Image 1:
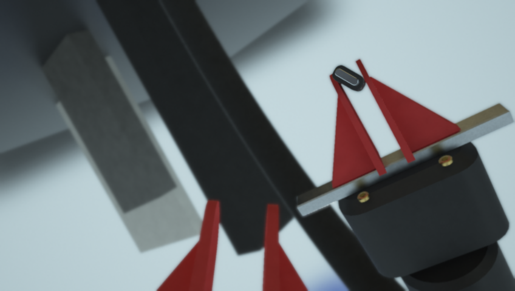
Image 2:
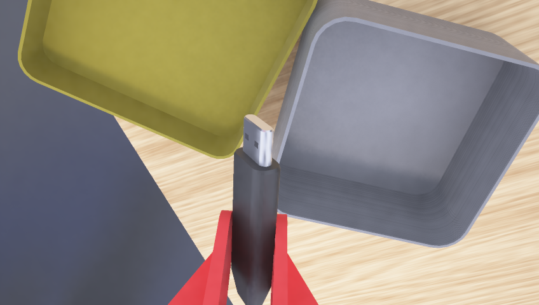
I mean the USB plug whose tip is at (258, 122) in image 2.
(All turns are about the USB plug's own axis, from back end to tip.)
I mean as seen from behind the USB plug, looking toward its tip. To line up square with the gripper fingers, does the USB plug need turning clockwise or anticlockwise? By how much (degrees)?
Anticlockwise, 31°
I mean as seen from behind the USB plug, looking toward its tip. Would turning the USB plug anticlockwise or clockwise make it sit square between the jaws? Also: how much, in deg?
Anticlockwise, 31°
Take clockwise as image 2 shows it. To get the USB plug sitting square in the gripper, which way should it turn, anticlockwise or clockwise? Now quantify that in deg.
Clockwise, 31°
